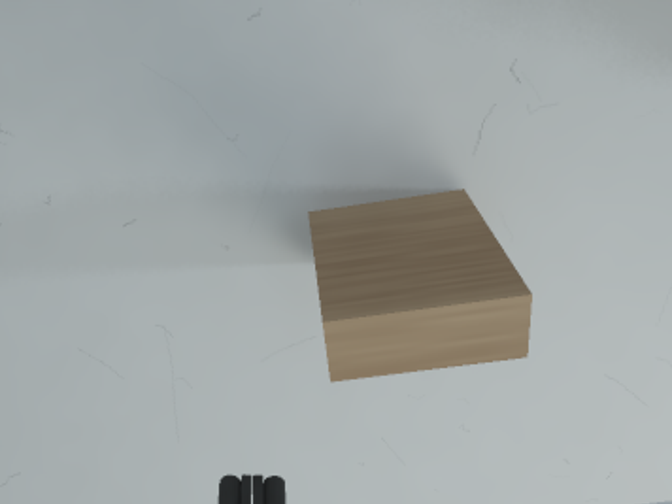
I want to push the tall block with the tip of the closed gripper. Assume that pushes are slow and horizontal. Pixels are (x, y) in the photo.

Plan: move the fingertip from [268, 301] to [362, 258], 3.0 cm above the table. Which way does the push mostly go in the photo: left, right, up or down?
right

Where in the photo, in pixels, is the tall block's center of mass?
[404, 275]

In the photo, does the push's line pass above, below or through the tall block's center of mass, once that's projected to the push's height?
Above it

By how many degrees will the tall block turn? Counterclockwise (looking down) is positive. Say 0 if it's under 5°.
-17
